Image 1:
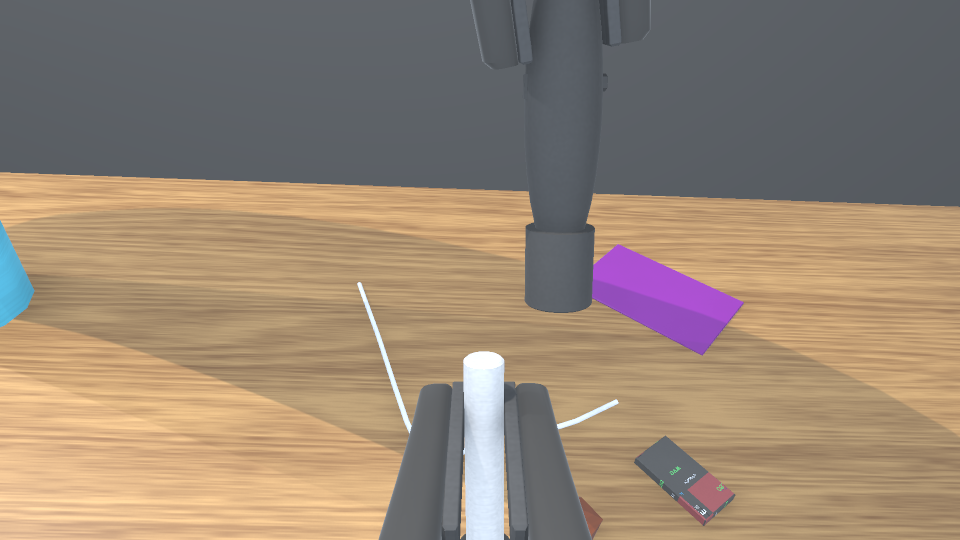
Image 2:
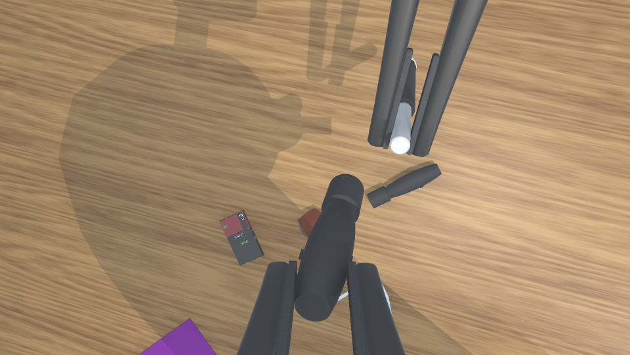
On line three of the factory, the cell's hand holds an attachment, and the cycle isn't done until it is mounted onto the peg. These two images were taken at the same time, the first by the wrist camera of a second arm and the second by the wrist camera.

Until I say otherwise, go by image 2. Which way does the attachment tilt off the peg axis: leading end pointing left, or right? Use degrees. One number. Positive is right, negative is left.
-0.1
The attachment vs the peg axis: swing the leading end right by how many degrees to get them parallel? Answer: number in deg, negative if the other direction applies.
0.1
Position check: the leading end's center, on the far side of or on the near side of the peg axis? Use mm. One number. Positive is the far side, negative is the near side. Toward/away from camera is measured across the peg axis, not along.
20.0
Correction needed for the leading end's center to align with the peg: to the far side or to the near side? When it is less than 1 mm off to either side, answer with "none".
Near side
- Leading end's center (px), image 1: [558, 302]
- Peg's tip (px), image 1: [483, 358]
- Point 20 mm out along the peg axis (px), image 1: [482, 244]
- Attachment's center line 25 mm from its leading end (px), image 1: [561, 177]
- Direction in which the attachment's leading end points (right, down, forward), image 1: [0.01, 0.96, 0.28]
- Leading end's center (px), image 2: [346, 189]
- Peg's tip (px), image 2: [399, 146]
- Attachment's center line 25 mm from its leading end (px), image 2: [335, 227]
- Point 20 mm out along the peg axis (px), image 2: [397, 172]
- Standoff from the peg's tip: 3.2 mm
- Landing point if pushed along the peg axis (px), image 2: [347, 185]
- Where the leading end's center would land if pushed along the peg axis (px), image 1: [557, 317]
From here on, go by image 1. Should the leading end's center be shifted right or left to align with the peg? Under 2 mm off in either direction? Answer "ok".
Left
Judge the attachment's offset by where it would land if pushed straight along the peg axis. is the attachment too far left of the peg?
no
